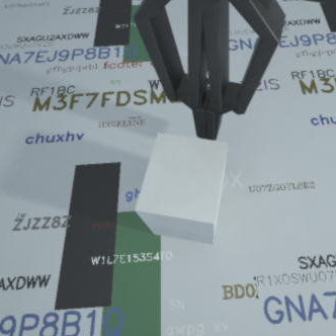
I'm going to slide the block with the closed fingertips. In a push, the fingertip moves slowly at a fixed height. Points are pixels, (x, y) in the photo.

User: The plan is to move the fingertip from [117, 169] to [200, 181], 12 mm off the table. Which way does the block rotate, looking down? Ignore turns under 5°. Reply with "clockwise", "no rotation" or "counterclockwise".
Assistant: clockwise

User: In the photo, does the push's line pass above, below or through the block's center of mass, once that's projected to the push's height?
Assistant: Above it

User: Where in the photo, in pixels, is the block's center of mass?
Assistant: [187, 193]

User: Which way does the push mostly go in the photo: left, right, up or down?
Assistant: right
